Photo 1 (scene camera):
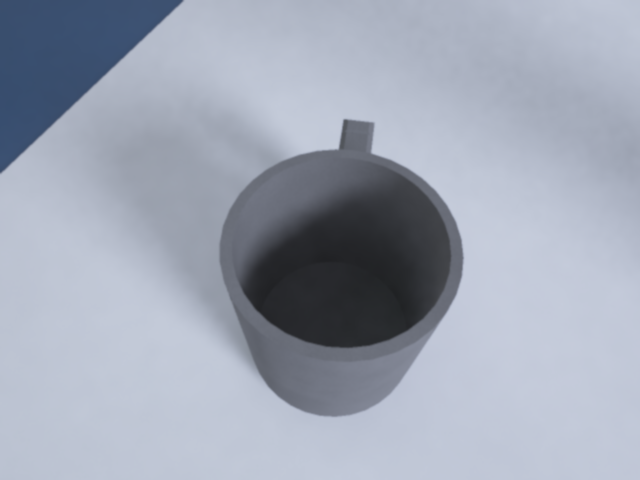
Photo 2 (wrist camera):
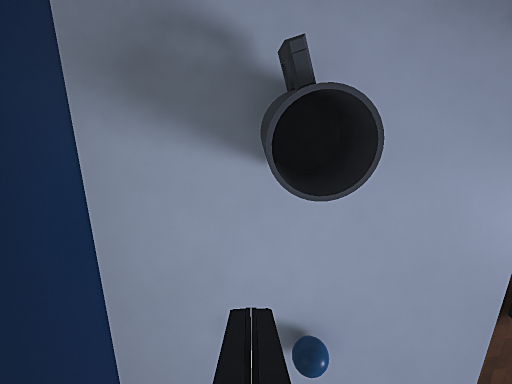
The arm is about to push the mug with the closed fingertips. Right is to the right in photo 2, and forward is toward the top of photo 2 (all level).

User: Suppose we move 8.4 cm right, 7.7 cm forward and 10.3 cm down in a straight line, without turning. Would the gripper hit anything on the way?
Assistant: Yes.
